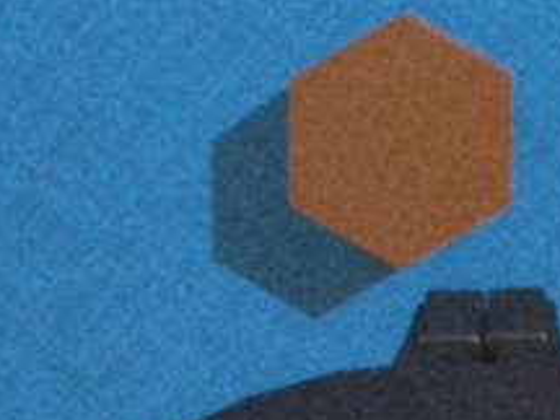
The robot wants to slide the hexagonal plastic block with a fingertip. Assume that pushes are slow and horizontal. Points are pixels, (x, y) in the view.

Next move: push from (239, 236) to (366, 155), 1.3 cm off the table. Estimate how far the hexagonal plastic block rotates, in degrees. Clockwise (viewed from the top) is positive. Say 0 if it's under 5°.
0

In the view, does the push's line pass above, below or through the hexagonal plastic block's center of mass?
Through it

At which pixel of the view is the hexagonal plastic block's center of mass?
(405, 134)

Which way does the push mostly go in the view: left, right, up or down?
right
